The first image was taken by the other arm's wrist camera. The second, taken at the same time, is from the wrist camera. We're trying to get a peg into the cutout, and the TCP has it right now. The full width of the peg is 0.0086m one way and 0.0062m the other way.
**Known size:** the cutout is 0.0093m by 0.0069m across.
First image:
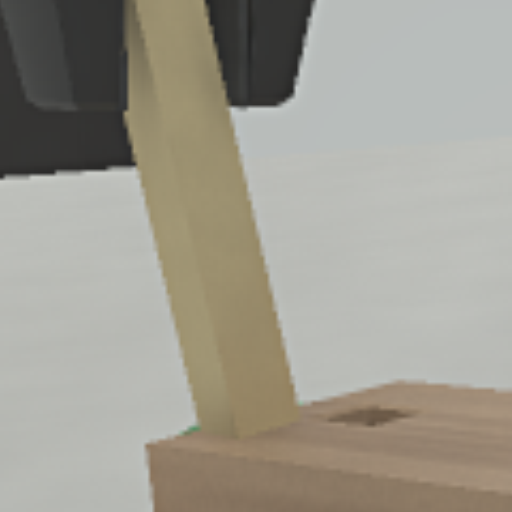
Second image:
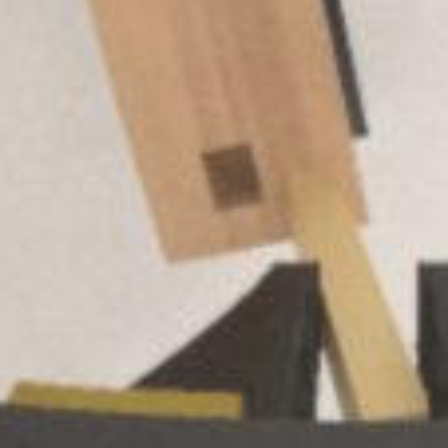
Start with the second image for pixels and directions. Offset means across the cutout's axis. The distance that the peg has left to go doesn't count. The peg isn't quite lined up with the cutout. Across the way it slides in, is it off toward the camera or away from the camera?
away
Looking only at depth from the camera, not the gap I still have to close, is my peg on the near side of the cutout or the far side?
It's on the far side.
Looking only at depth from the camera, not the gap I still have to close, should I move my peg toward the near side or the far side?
Toward the near side.
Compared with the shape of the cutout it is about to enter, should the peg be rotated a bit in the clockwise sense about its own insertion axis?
No
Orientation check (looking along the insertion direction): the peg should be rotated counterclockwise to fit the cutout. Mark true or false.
True
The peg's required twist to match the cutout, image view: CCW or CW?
CCW
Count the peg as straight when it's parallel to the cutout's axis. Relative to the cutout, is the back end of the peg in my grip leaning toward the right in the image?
Yes
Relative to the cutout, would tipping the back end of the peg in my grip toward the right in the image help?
No
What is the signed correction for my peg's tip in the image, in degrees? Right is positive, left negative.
6.1°
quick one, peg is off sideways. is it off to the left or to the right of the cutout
to the right
